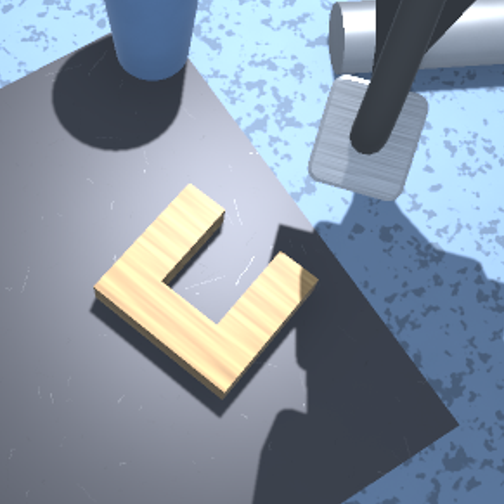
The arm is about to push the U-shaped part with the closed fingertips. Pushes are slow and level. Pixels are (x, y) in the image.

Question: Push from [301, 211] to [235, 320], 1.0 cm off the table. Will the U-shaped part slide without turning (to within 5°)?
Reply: No.
